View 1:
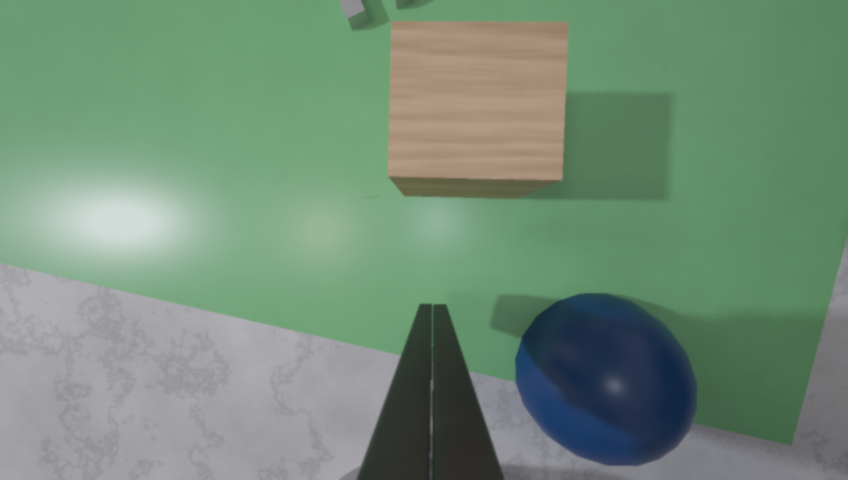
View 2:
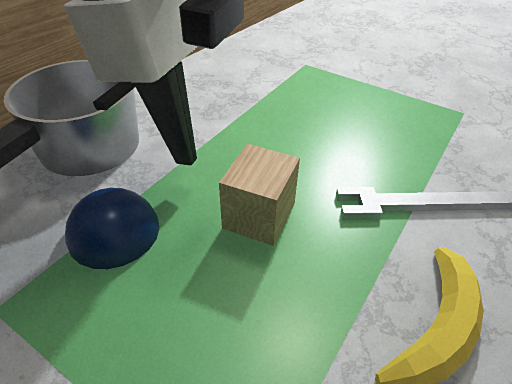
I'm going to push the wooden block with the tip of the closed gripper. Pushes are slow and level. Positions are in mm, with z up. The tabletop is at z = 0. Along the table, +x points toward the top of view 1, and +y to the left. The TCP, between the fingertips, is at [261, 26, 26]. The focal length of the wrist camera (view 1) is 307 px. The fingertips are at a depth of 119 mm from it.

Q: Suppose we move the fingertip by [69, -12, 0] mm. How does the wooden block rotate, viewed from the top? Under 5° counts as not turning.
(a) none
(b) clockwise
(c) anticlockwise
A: a
